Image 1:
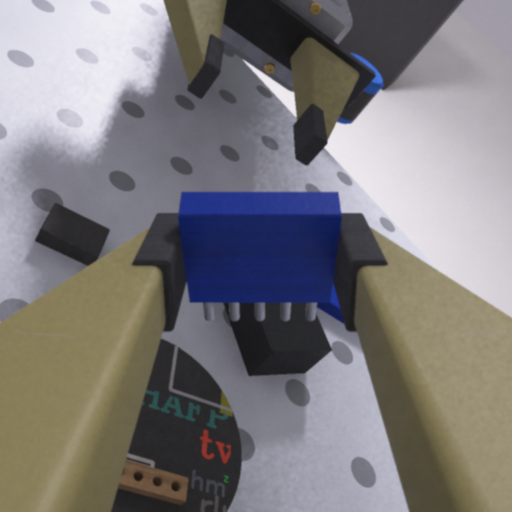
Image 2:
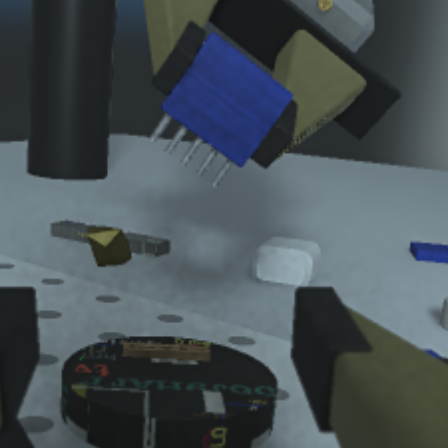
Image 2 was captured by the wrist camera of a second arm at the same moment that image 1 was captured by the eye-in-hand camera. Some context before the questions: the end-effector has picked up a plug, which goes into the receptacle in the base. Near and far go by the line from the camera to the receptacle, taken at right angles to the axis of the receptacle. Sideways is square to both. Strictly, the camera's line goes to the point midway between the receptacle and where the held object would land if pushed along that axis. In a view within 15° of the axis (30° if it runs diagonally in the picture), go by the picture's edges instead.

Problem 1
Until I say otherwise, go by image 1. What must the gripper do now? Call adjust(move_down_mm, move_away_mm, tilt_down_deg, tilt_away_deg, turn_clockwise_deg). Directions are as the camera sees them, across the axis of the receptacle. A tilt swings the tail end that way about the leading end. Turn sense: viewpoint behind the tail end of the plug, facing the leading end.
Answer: adjust(5.9, -8.8, 24, 21, 2)
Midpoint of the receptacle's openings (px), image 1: x=138, y=475
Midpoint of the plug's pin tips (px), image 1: x=259, y=317
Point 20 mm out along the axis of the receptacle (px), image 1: x=174, y=441
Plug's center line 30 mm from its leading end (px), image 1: x=259, y=206
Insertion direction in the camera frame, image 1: [-0.52, 0.60, 0.60]
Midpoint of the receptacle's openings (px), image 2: x=166, y=347
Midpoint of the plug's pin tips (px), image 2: x=182, y=163
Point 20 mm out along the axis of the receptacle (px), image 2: x=171, y=284
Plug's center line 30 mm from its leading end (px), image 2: x=250, y=66
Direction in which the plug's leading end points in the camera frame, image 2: [-0.58, 0.79, 0.22]
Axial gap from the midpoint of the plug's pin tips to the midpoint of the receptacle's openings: 56.5 mm
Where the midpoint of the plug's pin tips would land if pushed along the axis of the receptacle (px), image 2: x=168, y=360
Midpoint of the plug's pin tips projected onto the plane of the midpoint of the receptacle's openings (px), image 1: x=144, y=436
